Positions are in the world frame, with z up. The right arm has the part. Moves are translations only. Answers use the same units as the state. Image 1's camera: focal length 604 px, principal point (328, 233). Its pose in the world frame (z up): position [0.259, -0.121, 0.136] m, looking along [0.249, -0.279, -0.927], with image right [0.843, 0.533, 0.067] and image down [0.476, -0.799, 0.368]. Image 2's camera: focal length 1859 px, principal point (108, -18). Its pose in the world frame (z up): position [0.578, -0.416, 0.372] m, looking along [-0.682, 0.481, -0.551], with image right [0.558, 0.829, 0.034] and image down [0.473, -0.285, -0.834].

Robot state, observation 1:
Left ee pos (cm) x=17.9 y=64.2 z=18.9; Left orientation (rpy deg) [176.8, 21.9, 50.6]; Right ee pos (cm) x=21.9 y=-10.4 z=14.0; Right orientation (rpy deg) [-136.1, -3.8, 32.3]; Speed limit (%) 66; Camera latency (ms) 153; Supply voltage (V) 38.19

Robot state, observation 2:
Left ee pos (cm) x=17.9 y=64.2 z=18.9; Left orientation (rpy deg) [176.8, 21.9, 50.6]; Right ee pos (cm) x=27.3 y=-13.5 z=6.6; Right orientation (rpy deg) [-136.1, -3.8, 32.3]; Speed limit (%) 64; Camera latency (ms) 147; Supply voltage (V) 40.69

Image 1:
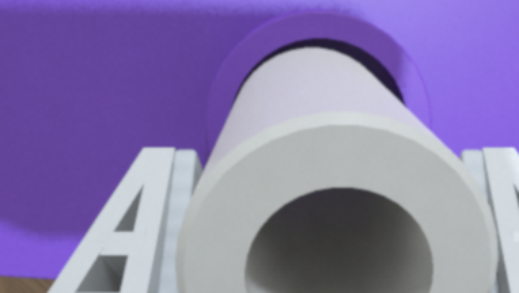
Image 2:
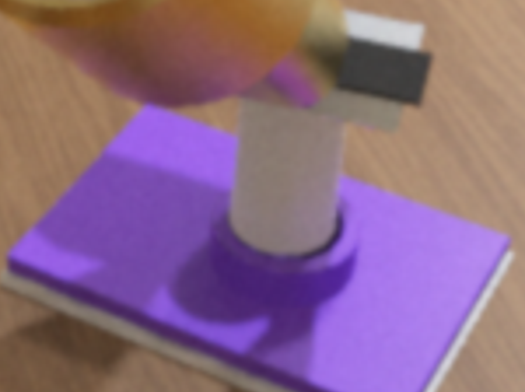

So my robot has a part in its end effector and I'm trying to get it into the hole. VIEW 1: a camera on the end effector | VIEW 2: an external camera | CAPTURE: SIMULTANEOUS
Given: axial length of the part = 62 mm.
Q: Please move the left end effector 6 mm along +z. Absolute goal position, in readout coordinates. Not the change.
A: x=17.9 y=64.2 z=19.5
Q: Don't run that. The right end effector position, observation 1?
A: x=21.9 y=-10.4 z=14.0
